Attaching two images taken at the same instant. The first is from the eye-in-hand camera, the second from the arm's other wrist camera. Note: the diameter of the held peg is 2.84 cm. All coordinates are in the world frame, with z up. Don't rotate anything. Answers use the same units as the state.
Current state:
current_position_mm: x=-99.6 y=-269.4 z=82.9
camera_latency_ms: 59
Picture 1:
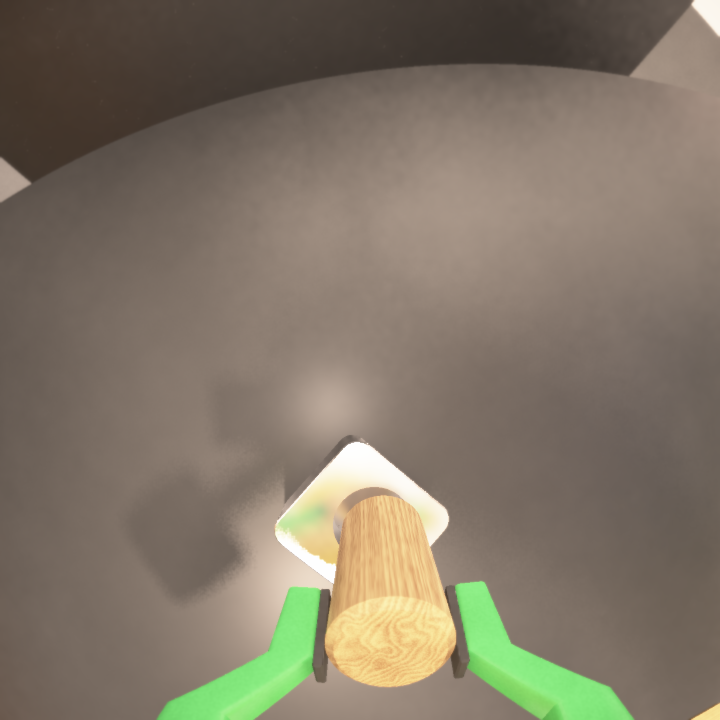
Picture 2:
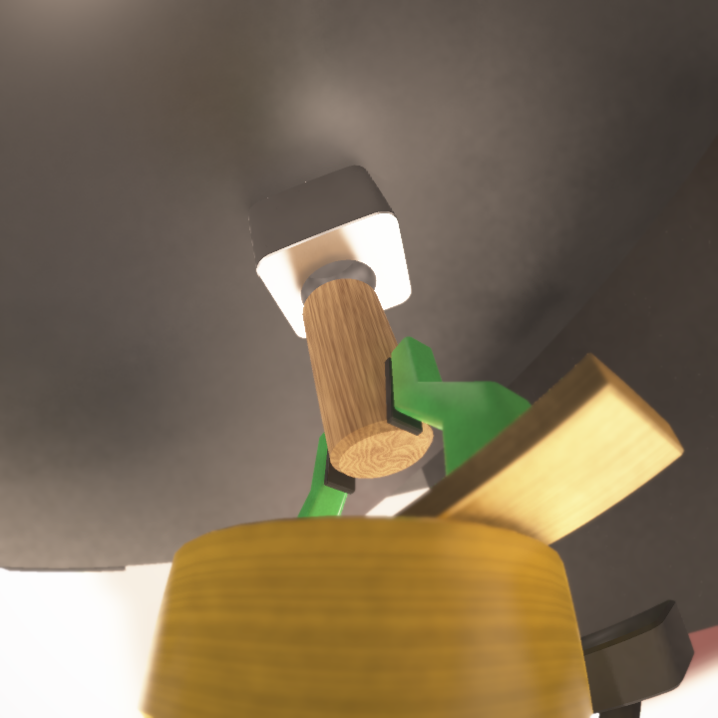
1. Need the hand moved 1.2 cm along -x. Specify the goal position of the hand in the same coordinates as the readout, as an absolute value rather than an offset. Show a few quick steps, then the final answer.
Now at x=-99.6 y=-269.4 z=82.9
Move by x=-12.0 y=0.0 z=0.0
x: -99.6 - 12.0 = -111.6
y: -269.4 + 0.0 = -269.4
z: 82.9 + 0.0 = 82.9
So: x=-111.6 y=-269.4 z=82.9

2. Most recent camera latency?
59 ms
